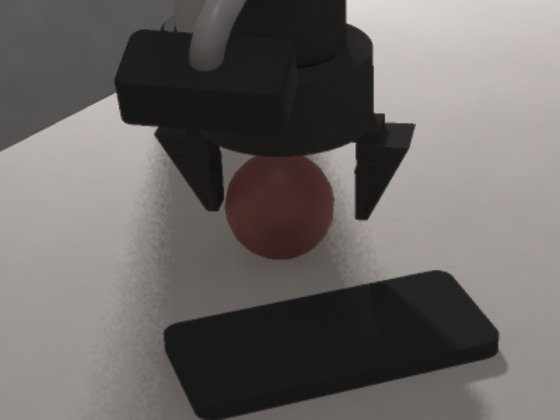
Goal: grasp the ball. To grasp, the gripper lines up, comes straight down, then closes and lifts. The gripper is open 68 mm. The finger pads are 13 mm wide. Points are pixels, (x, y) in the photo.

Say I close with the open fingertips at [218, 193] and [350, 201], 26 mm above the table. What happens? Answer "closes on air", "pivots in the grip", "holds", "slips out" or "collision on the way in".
holds
